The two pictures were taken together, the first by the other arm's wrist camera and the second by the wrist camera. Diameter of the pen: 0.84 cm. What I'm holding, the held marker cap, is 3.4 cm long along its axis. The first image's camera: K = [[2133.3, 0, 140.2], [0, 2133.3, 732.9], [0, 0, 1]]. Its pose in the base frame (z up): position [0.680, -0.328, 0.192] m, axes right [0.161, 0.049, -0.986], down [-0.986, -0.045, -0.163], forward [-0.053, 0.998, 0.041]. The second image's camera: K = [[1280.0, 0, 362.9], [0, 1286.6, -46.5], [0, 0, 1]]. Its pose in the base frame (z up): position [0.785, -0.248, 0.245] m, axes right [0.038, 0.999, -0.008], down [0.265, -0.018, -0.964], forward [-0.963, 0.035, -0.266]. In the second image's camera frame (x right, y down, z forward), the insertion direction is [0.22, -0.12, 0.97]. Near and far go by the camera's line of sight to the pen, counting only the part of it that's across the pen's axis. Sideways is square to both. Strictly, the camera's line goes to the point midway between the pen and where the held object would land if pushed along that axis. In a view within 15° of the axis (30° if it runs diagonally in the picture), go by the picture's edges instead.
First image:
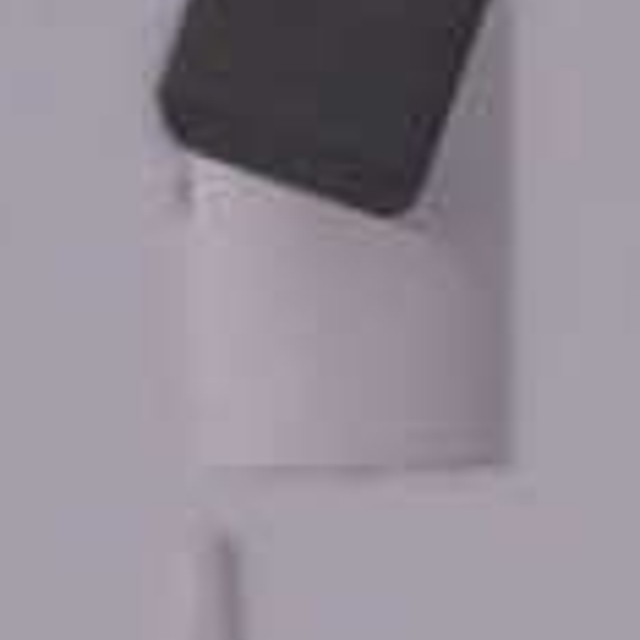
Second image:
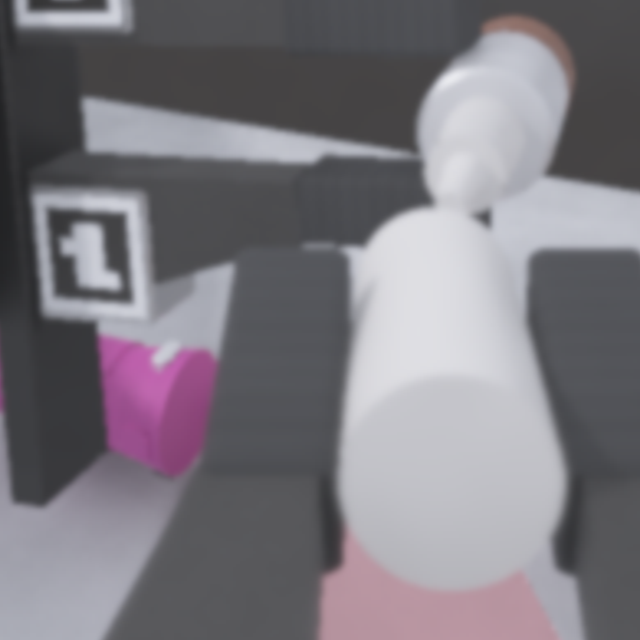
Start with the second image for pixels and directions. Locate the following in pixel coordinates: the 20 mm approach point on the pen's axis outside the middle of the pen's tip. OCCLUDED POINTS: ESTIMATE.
(406, 291)

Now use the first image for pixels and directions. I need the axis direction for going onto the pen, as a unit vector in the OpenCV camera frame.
[0.00, 0.95, 0.30]

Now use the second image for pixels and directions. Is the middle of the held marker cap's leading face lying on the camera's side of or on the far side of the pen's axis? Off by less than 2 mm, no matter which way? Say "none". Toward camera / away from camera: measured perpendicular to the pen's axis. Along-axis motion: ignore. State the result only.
Far side

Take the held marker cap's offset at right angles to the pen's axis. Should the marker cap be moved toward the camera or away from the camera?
toward the camera

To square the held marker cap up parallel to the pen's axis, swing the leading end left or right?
Right

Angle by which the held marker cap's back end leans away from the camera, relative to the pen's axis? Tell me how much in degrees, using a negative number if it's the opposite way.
-6

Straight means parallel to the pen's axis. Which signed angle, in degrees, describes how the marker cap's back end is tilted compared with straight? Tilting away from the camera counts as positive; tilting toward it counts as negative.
-6°

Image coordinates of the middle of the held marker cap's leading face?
(434, 283)

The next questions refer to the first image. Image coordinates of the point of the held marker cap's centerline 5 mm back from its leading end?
(351, 351)

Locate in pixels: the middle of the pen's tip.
(207, 531)

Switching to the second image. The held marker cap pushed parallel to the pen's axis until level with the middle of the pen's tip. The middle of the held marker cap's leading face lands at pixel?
(439, 272)

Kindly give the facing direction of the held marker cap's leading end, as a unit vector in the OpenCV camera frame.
[0.03, -0.09, 1.00]

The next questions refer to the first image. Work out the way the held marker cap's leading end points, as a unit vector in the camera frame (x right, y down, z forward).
[0.02, 0.99, 0.11]

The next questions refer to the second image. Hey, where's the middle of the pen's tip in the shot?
(449, 205)

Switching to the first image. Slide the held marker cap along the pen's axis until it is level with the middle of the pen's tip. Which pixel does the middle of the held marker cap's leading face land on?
(351, 537)

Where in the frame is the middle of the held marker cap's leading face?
(353, 473)

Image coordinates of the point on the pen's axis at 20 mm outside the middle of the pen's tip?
(210, 36)

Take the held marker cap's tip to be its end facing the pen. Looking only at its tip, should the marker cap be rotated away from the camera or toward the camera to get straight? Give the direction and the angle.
Away from the camera, 11°

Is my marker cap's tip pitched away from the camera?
No.
